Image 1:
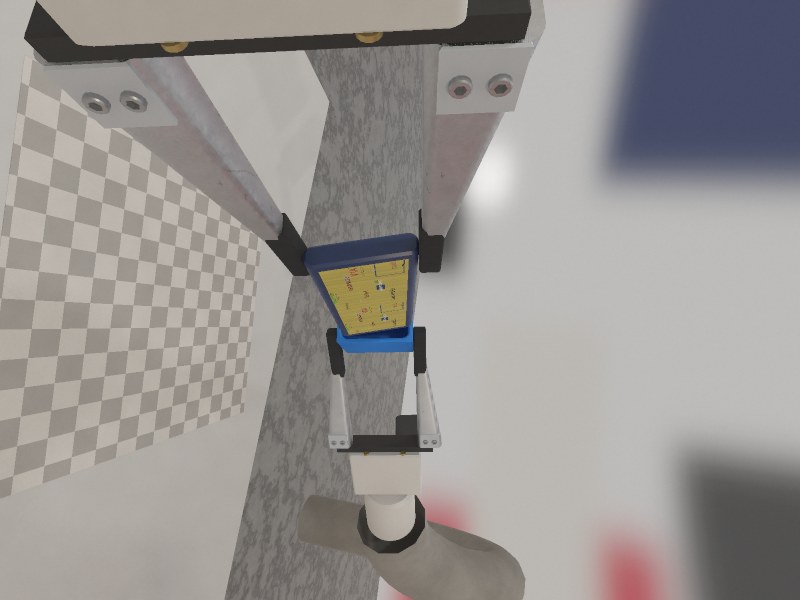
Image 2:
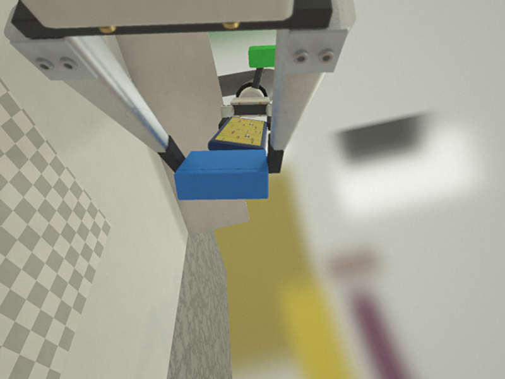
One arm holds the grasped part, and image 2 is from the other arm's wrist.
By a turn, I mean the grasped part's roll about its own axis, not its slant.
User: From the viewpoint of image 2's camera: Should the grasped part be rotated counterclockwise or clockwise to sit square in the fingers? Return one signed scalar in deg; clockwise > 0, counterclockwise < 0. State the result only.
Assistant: -9
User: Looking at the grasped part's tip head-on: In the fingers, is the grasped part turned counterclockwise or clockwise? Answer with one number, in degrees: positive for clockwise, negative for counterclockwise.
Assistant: 9
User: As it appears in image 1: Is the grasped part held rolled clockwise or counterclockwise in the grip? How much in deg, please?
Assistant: Counterclockwise, 9°
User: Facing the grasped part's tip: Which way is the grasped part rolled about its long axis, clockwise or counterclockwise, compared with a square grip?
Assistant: Clockwise
